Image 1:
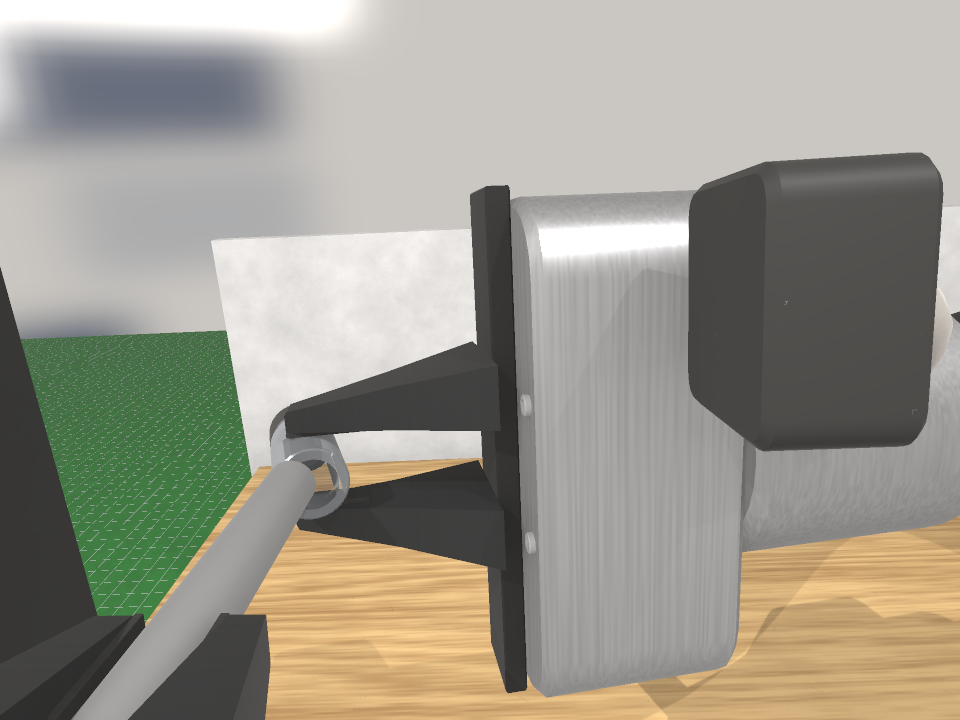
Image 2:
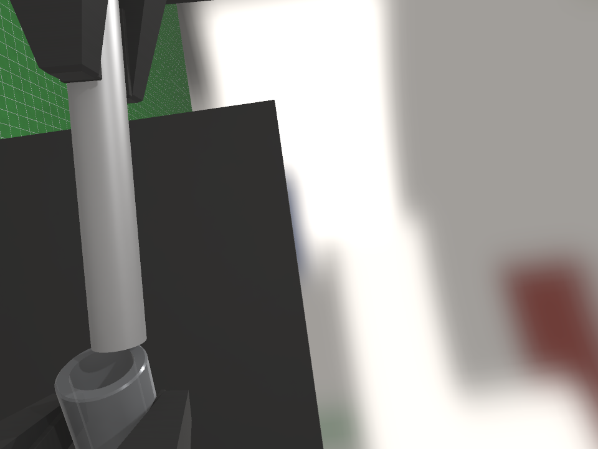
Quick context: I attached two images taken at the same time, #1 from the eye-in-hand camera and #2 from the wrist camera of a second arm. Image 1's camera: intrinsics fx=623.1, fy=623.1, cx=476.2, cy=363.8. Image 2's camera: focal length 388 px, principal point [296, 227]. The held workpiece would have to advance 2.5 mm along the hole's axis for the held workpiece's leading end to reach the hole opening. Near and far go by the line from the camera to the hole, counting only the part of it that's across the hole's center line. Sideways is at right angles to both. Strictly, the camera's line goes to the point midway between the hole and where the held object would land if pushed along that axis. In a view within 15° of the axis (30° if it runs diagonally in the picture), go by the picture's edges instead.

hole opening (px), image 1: [312, 484]
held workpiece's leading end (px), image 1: [291, 483]
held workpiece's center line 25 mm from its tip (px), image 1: [254, 538]
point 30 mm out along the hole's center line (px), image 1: [325, 541]
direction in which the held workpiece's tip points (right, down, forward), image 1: [0.00, -0.23, 0.97]
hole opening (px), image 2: [102, 367]
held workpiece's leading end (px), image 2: [119, 343]
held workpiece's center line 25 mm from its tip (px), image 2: [109, 227]
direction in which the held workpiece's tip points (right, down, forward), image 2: [0.06, 1.00, 0.06]
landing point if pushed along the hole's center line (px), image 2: [122, 352]
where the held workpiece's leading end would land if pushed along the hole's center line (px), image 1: [291, 479]

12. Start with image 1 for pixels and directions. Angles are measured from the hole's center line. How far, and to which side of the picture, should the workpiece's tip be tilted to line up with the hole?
19° to the left

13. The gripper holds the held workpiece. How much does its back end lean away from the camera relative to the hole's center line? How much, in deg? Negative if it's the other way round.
0

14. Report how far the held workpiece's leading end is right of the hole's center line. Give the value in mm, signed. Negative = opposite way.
-4.4

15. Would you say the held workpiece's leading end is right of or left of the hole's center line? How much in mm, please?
left, 4.4 mm

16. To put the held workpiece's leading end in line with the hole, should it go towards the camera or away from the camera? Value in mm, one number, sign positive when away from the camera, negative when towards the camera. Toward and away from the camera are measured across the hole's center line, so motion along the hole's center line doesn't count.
2.5

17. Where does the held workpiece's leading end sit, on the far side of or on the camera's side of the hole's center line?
camera's side
